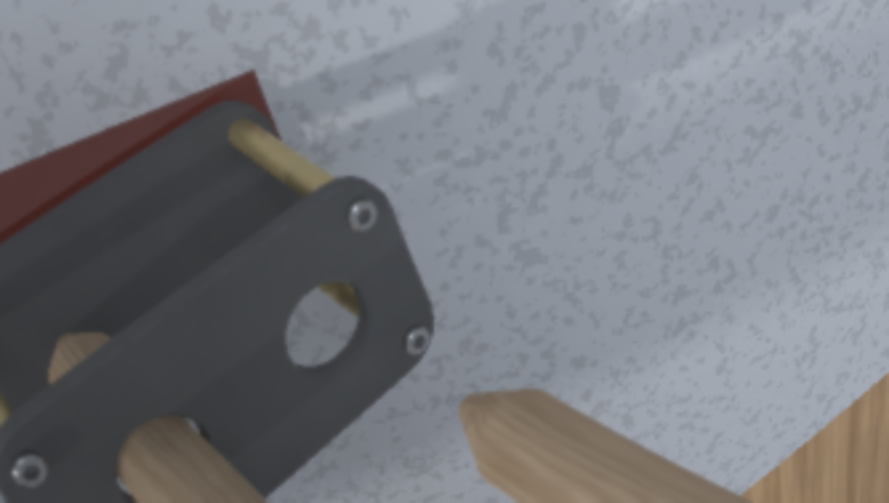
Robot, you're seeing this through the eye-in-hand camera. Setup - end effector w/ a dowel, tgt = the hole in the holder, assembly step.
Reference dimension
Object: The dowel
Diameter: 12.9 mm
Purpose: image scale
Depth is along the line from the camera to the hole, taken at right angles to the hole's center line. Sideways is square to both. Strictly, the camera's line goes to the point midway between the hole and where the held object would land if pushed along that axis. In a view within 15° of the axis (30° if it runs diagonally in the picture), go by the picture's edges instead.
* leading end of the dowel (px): (469, 406)
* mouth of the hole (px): (329, 329)
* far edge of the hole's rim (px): (358, 350)
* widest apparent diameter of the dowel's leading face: 30 px
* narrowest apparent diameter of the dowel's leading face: 19 px
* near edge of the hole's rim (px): (299, 306)
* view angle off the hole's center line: 46°
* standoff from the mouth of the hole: 30.7 mm
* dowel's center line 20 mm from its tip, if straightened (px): (599, 486)
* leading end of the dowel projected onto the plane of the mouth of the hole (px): (317, 298)
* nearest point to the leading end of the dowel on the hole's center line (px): (481, 437)
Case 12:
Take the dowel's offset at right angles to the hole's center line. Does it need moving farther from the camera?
Yes.
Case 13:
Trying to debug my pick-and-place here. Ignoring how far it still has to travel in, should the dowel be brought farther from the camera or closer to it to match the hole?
Farther
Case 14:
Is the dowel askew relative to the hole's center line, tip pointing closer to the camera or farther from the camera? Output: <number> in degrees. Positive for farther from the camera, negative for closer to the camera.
0
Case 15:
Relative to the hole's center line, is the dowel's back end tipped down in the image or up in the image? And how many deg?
0°
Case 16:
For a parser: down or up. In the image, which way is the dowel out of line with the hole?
up
